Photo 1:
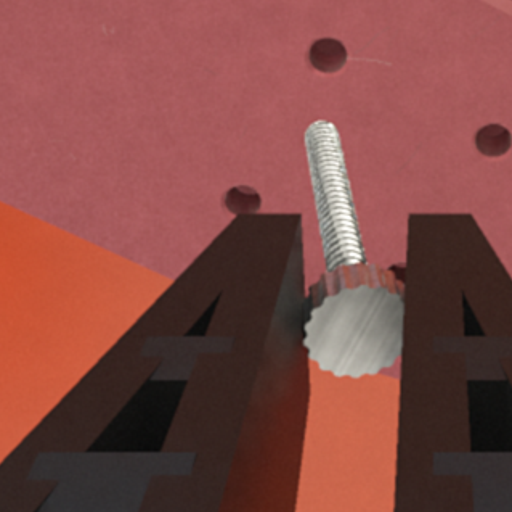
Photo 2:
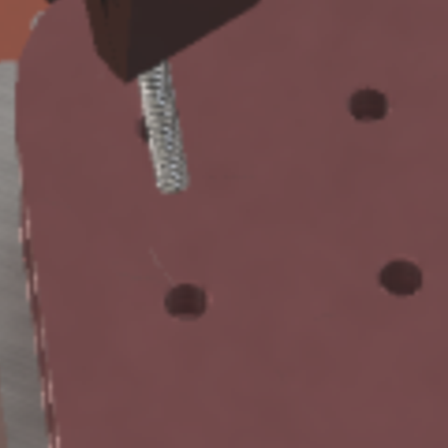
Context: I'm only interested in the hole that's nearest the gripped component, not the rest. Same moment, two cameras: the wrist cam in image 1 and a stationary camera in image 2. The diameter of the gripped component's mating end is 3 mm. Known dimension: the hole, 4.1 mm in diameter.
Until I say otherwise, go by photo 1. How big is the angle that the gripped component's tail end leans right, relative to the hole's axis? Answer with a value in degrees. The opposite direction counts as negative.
11
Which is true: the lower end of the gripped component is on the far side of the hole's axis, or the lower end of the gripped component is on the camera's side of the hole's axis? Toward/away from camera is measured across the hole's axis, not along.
camera's side
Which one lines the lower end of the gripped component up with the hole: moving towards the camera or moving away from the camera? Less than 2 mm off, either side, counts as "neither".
neither
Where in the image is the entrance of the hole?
(327, 57)
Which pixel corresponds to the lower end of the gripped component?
(321, 134)
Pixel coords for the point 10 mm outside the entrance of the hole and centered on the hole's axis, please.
(317, 100)
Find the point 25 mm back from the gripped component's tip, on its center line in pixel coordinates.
(355, 313)
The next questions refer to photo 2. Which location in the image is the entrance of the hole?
(186, 299)
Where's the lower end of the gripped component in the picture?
(173, 183)
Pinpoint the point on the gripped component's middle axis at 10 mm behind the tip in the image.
(159, 105)
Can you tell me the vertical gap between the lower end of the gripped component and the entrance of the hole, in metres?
0.0177 m
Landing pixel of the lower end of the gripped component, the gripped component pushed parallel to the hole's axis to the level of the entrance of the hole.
(174, 294)
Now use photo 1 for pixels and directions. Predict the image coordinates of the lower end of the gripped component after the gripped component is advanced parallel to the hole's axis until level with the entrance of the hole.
(338, 52)
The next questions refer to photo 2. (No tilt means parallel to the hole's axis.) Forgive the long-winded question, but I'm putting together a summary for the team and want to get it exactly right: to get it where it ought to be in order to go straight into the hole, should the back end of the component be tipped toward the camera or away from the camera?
Toward
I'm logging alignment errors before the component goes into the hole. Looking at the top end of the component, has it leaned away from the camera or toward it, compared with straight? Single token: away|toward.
away
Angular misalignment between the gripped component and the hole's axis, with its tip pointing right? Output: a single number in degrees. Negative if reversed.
6
